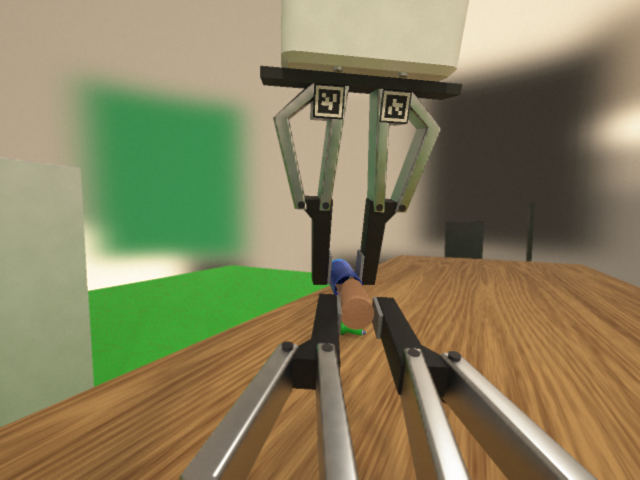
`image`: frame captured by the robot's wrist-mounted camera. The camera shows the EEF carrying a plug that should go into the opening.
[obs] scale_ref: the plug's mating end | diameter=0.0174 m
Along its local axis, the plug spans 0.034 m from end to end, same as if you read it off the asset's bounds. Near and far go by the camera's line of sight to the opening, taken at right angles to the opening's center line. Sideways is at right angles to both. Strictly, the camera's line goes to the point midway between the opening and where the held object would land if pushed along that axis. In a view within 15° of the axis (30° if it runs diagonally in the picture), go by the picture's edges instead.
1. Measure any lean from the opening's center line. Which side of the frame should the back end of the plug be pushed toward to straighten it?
Right

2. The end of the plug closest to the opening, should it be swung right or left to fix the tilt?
It should be swung left.
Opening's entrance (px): [348, 289]
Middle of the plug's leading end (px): [352, 288]
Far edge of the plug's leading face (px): [356, 297]
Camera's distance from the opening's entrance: 19.7 cm
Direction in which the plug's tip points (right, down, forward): [0.03, -0.26, 0.97]
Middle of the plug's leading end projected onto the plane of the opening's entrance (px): [351, 287]
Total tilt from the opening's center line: 9 degrees
